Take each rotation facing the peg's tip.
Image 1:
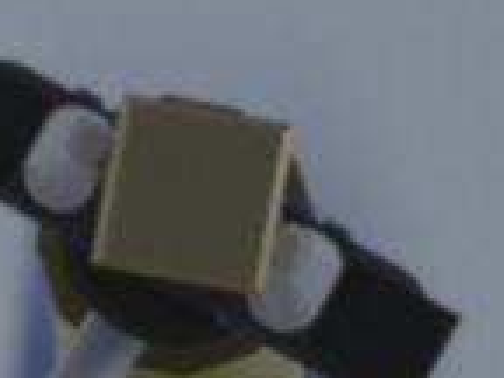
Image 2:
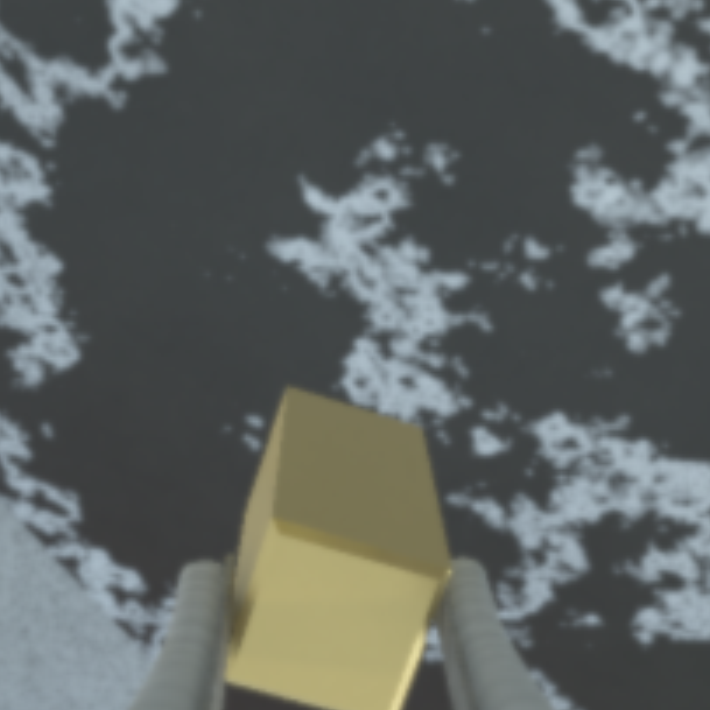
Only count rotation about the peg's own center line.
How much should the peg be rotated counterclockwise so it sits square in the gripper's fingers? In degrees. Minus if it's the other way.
-18

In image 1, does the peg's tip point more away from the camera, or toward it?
toward

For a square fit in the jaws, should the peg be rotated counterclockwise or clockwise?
clockwise
